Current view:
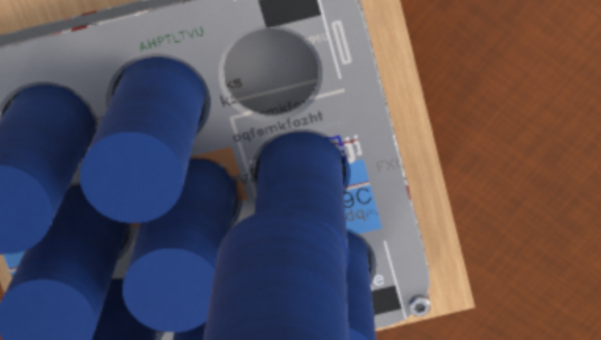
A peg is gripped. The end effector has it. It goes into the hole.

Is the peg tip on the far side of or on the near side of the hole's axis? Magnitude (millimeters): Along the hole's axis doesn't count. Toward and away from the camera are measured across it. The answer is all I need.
1 mm to the near side
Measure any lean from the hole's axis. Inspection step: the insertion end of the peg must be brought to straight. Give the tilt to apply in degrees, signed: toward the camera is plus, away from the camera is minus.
-3°
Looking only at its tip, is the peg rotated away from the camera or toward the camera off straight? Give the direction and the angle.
Toward the camera, 3°
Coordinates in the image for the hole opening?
(270, 74)
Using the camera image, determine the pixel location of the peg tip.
(281, 263)
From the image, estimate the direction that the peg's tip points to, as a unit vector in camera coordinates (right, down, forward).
[-0.03, -0.34, 0.94]
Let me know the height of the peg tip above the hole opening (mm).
88
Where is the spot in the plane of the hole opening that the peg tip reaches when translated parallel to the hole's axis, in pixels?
(289, 73)
